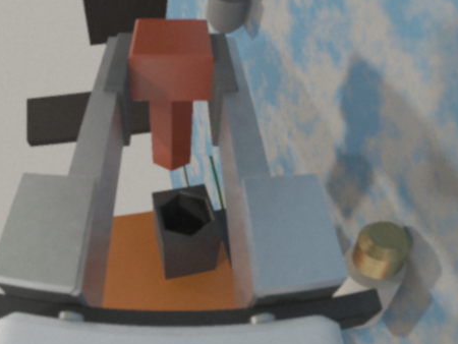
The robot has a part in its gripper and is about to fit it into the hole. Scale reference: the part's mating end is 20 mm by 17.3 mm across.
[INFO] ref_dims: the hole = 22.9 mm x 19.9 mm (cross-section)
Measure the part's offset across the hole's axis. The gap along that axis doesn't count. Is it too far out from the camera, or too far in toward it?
Too far out from the camera, 28 mm.
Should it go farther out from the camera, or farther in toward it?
Farther in toward the camera, 28 mm.
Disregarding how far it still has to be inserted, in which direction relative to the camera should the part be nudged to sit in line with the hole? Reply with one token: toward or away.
toward
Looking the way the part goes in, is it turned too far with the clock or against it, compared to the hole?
With it
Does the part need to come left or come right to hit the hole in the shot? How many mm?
Right, 6 mm
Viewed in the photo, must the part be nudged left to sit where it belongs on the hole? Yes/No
No
